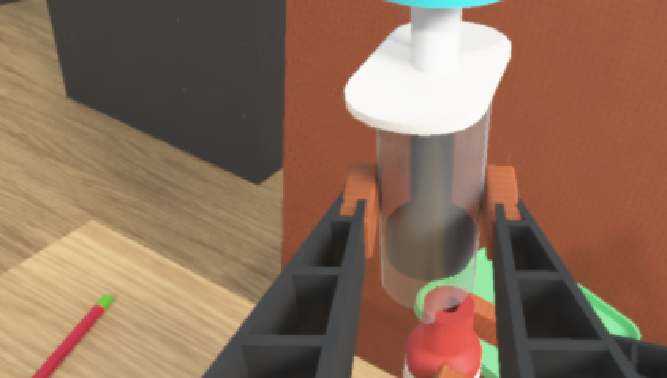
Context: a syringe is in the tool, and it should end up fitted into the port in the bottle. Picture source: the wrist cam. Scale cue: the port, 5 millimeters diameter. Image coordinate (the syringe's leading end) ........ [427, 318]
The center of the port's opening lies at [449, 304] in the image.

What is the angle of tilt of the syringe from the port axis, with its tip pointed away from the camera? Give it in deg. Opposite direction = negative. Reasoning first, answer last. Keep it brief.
Tip at [427, 318]
50 mm back along its center line: [433, 118]
If it were straight, that would be at [443, 117]
The difference has a component of 1.9 px nearer to the camera
At about 2.93 px/mm, that's 1.9 / 2.93 = 0.6 mm
Its rear end leans asin(0.6 / 50) = 1° that way, so its tip points further from the camera
Answer: 1

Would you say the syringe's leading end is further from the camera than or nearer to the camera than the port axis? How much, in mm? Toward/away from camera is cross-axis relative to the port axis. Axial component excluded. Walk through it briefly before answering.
Tip at [427, 318], port at [449, 304]
Gap along the axis ≈ 1.1 mm
Pushed straight in, it lands at [427, 321]
Its miss has a component of 19.6 px nearer to the camera
Scale that way ≈ 3.4 px/mm
Offset = 19.6 / 3.4 = 5.8 mm
Answer: 5.8 mm nearer

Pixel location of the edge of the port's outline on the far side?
[449, 296]

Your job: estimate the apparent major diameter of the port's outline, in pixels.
22

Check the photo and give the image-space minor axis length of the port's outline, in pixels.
16

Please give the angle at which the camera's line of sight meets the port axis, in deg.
43

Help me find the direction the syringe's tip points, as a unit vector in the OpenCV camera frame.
[-0.05, 0.81, 0.59]
